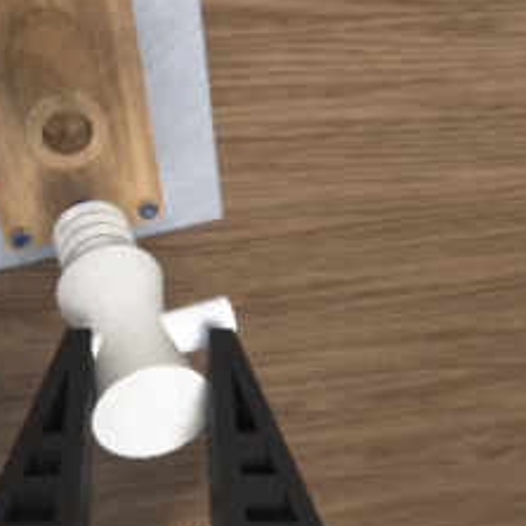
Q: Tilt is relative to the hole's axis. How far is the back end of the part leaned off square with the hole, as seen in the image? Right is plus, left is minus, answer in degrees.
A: 3°
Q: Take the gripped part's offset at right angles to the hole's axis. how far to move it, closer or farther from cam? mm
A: closer, 4.4 mm
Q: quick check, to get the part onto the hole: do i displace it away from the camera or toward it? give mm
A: toward the camera, 4.4 mm
